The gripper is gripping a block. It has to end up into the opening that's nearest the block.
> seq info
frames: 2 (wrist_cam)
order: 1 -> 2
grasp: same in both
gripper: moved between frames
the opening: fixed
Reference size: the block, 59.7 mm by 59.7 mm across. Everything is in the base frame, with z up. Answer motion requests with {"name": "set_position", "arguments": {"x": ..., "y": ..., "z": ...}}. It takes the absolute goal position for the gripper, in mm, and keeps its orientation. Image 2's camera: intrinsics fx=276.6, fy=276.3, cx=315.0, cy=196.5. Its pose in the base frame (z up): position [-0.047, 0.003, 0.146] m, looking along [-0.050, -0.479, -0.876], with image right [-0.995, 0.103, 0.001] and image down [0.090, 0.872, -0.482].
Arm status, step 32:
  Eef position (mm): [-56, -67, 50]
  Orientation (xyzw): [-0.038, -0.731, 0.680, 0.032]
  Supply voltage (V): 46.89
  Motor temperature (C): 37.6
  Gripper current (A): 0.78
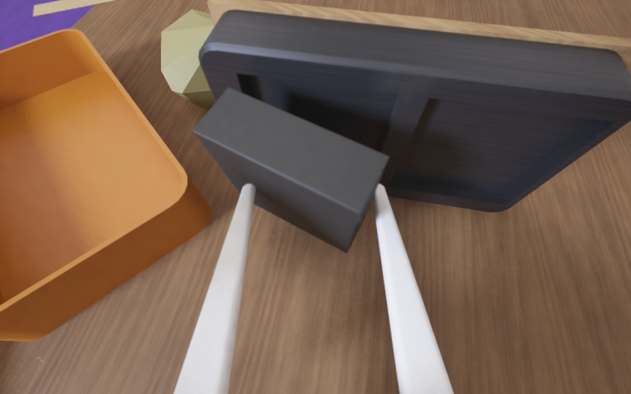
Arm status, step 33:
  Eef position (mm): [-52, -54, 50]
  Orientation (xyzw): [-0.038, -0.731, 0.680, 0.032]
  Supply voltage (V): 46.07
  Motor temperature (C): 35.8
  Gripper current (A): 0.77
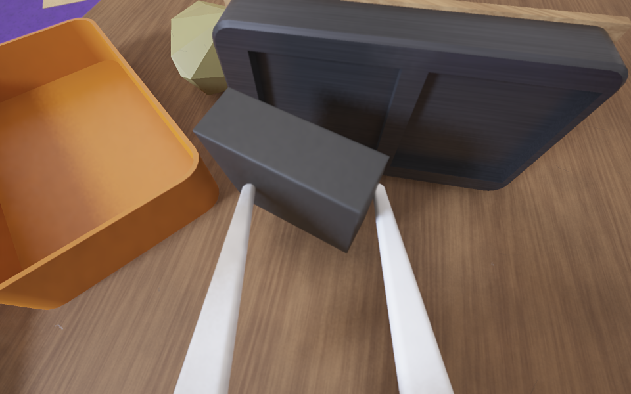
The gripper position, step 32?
[-56, -67, 50]
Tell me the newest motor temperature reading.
35.8 C
